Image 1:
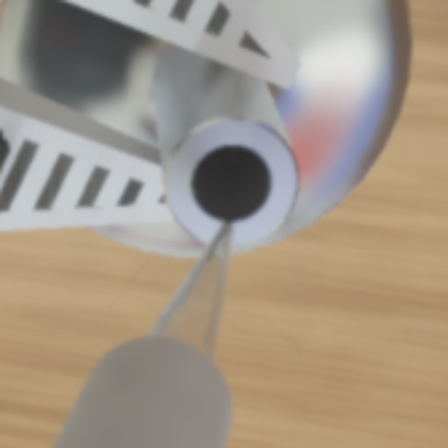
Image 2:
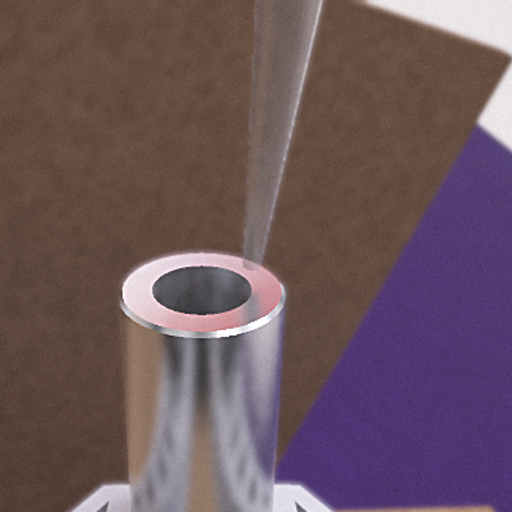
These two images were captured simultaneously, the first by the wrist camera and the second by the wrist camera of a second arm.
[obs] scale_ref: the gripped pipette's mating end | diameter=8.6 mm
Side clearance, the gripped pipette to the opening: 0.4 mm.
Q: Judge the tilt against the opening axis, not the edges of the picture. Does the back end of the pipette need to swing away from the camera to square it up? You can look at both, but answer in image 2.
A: Yes
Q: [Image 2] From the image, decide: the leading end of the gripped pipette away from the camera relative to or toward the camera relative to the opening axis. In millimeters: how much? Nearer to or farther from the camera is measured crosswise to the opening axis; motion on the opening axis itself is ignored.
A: 1.9 mm away
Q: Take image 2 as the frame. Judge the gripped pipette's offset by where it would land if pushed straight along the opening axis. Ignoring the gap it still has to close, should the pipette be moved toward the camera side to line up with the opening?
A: Yes
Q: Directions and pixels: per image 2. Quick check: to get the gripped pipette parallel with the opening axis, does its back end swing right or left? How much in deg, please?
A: 5 degrees left
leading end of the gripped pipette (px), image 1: (227, 229)
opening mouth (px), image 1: (231, 183)
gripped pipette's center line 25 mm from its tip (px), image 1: (199, 300)
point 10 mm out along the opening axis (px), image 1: (237, 208)
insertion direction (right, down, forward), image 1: [0.08, -0.37, 0.93]
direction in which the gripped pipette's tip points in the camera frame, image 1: [0.25, -0.36, 0.90]
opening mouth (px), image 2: (201, 289)
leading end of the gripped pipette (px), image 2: (251, 265)
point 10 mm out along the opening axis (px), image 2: (201, 189)
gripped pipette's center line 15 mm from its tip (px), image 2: (271, 120)
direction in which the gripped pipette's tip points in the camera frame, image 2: [-0.07, 0.76, 0.65]
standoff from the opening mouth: 1.6 mm
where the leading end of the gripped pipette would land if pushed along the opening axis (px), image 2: (251, 280)
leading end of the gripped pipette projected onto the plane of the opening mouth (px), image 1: (226, 225)
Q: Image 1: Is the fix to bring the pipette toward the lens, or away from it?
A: Toward the lens, 4.7 mm.
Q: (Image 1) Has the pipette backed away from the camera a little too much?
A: Yes
